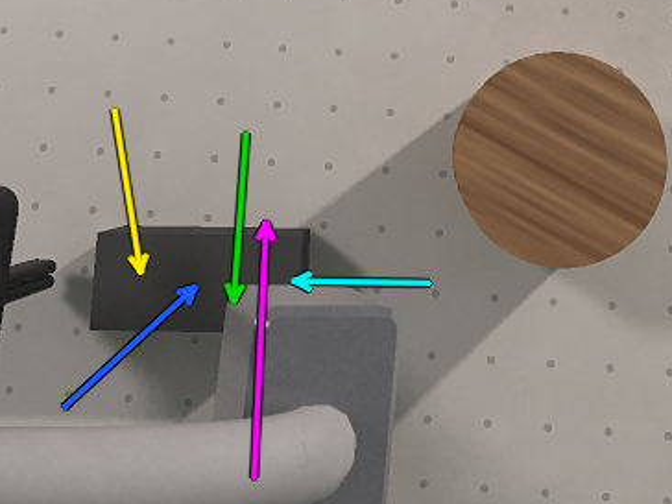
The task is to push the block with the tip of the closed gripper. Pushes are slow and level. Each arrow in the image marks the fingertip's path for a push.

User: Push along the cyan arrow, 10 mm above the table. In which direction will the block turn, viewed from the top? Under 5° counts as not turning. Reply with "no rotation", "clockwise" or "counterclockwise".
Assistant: no rotation
